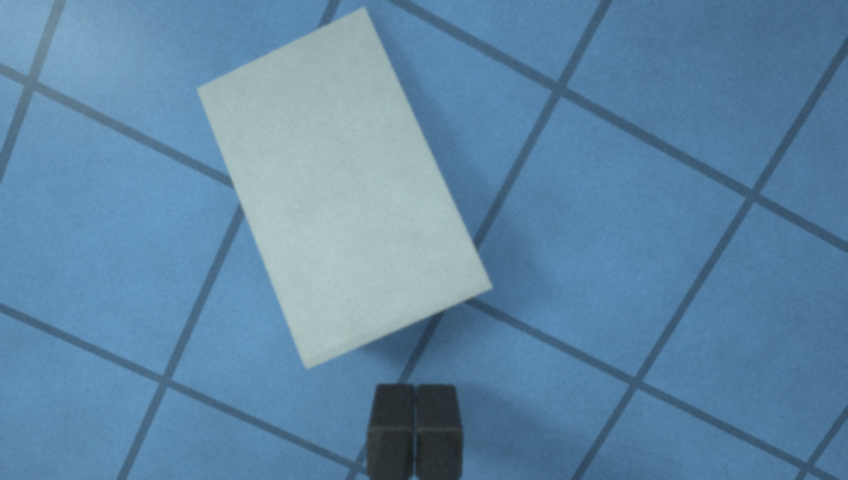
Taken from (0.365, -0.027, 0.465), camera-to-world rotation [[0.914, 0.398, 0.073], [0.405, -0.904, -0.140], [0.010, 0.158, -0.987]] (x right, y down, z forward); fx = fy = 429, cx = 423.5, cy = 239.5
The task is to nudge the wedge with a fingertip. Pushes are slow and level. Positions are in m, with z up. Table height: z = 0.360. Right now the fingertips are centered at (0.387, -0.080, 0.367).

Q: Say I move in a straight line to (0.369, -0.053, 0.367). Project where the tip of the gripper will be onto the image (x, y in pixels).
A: (390, 281)

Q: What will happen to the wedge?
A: It slides along with almost no turn.

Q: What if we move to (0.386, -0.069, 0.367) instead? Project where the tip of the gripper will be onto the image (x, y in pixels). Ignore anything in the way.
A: (428, 366)
